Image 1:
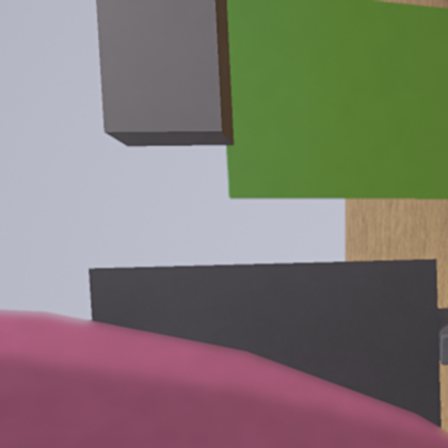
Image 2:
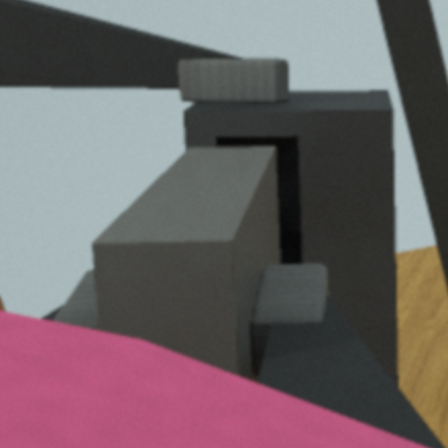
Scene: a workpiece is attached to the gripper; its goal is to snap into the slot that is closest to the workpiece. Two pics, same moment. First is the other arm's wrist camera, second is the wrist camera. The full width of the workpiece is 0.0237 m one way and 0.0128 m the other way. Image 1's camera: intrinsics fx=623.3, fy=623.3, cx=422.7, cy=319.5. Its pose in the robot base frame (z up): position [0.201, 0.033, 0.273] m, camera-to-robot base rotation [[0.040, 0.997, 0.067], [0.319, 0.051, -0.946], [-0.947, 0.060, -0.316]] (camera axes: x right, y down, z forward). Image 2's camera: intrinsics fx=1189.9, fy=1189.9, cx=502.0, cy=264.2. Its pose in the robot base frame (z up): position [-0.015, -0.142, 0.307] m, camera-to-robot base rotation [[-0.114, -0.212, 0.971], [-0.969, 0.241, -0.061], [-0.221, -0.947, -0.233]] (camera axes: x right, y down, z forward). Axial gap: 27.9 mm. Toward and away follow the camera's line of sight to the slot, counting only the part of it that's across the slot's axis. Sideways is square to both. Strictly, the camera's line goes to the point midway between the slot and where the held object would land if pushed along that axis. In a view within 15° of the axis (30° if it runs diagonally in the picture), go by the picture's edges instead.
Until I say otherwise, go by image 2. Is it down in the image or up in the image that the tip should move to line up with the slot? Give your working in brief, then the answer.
Tip at (236, 224), slot at (260, 207)
Gap along the axis ≈ 27.9 mm
Pushed straight in, it lands at (251, 194)
Its miss has a component of 13.1 px up in the image
Scale that way ≈ 5.6 px/mm
Offset = 13.1 / 5.6 = 2.3 mm
Final answer: down

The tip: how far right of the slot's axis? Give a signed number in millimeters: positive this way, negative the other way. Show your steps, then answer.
Tip at (236, 224), slot at (260, 207)
Gap along the axis ≈ 27.9 mm
Pushed straight in, it lands at (251, 194)
Its miss has a component of 7.7 px left
Scale that way ≈ 5.76 px/mm
Offset = 7.7 / 5.76 = 1.3 mm
Final answer: -1.3

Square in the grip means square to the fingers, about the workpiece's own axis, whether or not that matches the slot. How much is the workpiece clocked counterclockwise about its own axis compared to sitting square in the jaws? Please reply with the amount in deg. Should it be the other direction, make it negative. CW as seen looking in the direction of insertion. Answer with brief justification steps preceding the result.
Across its tip, its midline runs from (193, 225) to (278, 223)
Square in the fingers, that would run from (193, 225) to (278, 223)
So it's rolled about 0°
Final answer: 0
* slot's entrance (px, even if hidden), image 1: (192, 267)
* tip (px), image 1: (172, 139)
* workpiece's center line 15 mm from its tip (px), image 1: (168, 69)
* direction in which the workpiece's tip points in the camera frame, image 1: [0.03, 1.00, 0.05]
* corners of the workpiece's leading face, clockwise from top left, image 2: (188, 147), (275, 146), (281, 297), (197, 300)
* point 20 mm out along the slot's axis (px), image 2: (250, 228)
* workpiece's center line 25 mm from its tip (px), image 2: (219, 259)
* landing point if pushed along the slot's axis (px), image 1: (179, 267)
